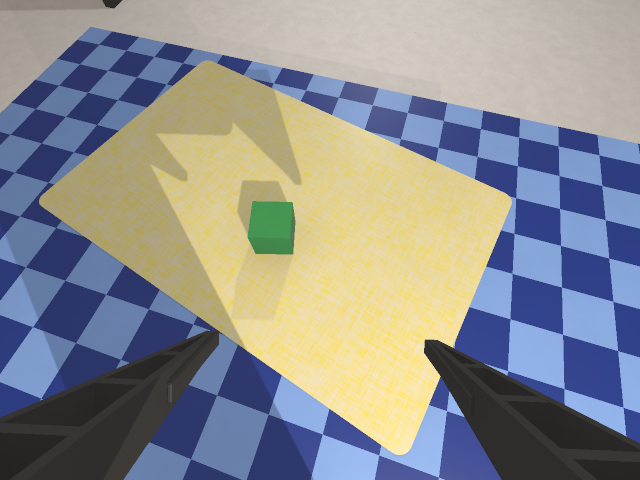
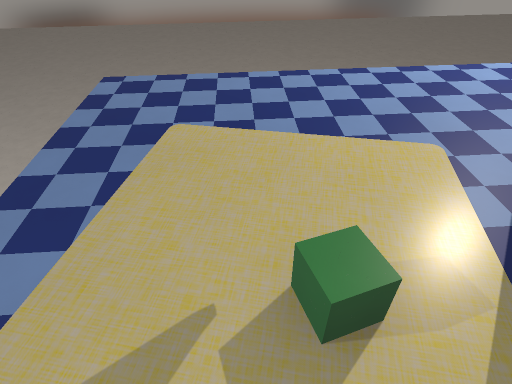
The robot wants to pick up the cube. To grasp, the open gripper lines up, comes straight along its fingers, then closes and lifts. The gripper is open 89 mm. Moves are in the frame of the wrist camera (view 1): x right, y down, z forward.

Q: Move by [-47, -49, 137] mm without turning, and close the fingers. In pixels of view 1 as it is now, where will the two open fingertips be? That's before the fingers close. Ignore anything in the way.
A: [218, 232] and [318, 236]

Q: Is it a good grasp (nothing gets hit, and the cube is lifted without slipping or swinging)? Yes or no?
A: Yes

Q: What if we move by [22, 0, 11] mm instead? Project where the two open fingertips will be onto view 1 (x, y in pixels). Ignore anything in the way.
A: [274, 330] and [463, 338]

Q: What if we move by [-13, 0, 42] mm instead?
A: [221, 314] and [376, 320]

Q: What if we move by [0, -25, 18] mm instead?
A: [231, 275] and [411, 281]

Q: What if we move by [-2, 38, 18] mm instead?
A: [227, 401] and [407, 409]
